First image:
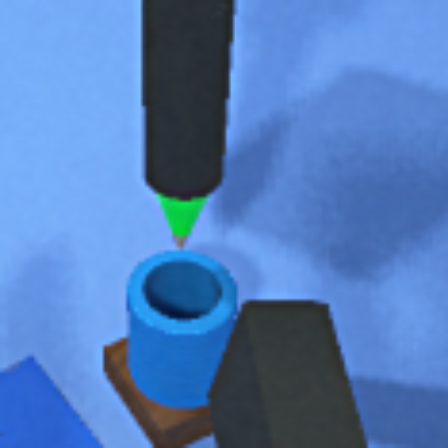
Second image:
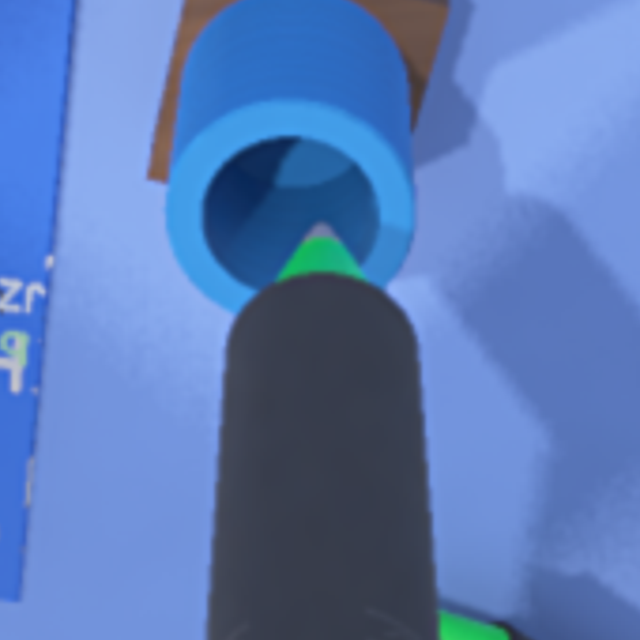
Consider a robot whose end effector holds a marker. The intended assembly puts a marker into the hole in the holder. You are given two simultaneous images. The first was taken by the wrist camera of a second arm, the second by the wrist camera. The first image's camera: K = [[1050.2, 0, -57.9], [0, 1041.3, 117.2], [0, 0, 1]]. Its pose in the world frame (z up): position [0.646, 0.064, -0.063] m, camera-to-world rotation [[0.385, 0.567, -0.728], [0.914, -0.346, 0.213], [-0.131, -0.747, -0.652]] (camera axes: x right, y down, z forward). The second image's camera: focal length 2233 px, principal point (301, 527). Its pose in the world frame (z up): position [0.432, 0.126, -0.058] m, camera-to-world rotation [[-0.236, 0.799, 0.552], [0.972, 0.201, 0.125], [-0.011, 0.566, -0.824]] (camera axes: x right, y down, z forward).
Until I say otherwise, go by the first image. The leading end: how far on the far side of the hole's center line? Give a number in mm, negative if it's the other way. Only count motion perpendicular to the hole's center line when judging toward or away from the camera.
+4.4
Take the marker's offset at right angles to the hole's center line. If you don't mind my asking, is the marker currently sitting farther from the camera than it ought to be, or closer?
farther
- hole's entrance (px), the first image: (181, 289)
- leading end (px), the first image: (180, 245)
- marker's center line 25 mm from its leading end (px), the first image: (183, 160)
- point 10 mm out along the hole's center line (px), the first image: (182, 258)
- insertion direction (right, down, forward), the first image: [0.13, 0.75, 0.65]
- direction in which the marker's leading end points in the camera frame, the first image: [0.13, 0.75, 0.65]
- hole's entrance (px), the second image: (290, 218)
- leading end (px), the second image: (321, 232)
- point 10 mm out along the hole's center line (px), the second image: (288, 270)
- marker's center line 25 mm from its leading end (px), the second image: (322, 378)
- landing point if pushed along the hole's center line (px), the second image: (322, 185)
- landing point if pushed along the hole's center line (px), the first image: (179, 273)
